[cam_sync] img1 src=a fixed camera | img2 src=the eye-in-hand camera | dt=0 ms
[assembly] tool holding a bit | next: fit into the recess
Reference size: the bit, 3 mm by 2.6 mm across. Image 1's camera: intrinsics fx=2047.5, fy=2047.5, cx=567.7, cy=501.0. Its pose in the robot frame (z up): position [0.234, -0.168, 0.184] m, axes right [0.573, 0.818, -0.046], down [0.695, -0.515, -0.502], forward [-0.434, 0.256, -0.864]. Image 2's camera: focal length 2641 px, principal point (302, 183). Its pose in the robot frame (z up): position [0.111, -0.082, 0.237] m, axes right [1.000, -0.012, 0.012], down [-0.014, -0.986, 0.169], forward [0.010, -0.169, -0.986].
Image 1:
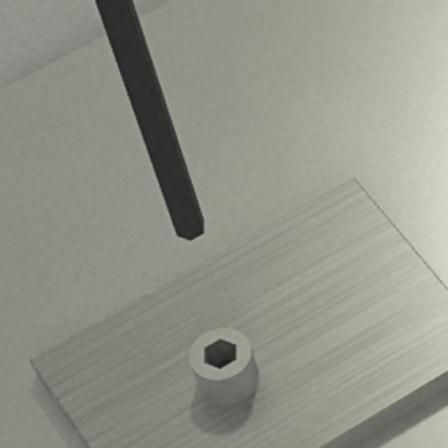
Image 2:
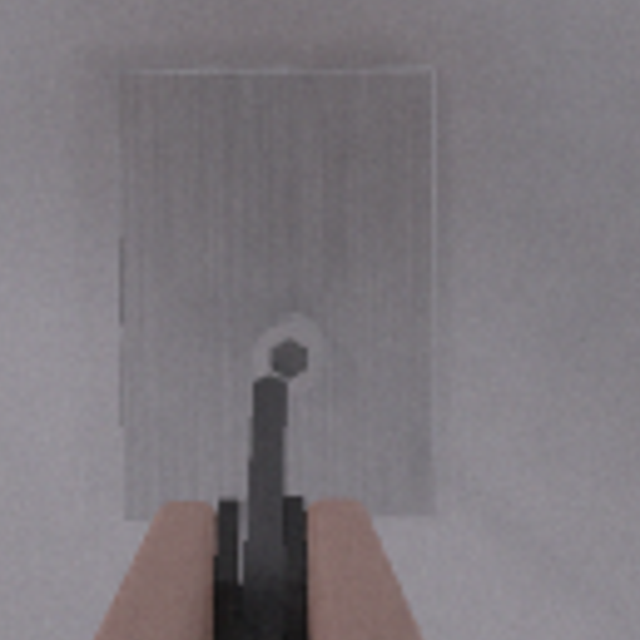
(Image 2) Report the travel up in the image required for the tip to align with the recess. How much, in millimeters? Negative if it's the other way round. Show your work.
Tip at (270, 390), recess at (288, 359)
Gap along the axis ≈ 17.6 mm
Pushed straight in, it lands at (270, 340)
Its miss has a component of 18.3 px up in the image
Scale that way ≈ 11.18 px/mm
Offset = 18.3 / 11.18 = 1.6 mm
Answer: -1.6
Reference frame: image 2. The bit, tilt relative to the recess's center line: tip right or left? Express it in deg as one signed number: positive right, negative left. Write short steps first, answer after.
Tip at (270, 390)
50 mm back along its center line: (263, 589)
If it were straight, that would be at (270, 589)
The difference has a component of 6.9 px left
At about 16.15 px/mm, that's 6.9 / 16.15 = 0.4 mm
Its rear end leans asin(0.4 / 50) = 0° that way
Answer: 0
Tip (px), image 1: (191, 229)
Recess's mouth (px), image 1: (220, 353)
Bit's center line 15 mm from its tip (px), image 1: (155, 124)
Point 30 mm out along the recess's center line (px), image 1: (155, 164)
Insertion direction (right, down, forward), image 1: [0.05, 0.50, 0.86]
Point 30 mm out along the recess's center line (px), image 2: (291, 451)
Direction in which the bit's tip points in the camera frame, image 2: [0.00, -0.17, 0.99]
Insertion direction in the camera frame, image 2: [-0.01, -0.17, 0.99]
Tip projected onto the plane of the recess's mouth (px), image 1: (226, 335)
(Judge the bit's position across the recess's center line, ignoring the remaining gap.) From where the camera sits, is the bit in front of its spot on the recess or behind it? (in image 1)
behind
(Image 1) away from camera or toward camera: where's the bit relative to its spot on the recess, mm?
away from camera, 2.0 mm
